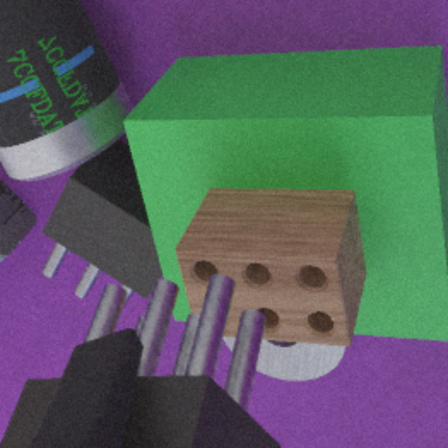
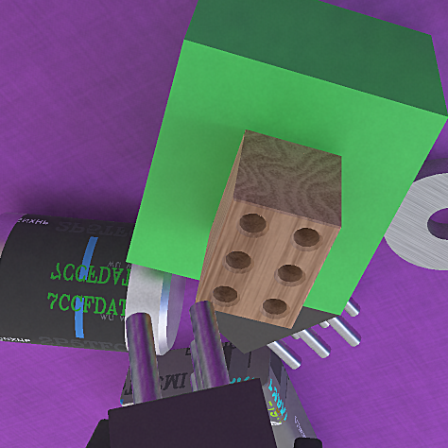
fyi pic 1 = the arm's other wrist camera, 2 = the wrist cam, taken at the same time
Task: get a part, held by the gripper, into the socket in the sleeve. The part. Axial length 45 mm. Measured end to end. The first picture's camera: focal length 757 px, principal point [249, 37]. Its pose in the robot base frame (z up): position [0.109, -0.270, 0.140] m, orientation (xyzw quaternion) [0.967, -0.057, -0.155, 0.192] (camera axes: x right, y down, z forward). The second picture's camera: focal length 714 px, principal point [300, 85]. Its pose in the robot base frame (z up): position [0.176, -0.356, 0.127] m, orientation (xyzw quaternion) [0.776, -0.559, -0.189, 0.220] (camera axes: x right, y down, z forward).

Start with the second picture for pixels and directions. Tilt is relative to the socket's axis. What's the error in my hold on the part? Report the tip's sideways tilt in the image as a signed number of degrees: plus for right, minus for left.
-19°

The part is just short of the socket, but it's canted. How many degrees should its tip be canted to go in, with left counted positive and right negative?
-19°

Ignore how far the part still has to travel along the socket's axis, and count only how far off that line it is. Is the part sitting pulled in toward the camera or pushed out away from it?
Pushed out away from the camera, 5.2 mm.

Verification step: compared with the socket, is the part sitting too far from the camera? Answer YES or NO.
YES

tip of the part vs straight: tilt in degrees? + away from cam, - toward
-2°

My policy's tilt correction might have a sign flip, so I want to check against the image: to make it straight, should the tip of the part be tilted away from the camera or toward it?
The tip should be tilted away from the camera.

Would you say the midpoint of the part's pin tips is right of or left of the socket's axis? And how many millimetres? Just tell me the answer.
16.3 mm left

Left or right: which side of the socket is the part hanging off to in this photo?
left

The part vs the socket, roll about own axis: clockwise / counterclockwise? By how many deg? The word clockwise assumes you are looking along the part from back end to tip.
13° counterclockwise

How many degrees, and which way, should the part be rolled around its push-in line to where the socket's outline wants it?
13° clockwise.
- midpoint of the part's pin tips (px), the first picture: [183, 303]
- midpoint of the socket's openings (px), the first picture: [261, 298]
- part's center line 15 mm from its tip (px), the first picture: [160, 382]
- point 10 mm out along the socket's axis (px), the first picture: [248, 332]
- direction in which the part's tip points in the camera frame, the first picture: [0.20, -0.67, 0.71]
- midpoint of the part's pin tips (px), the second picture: [171, 349]
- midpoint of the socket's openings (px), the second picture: [264, 269]
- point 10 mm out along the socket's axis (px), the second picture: [259, 305]
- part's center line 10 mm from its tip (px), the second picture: [178, 395]
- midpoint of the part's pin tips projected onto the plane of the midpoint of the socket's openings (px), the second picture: [188, 273]
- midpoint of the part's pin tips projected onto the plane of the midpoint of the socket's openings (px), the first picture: [216, 237]
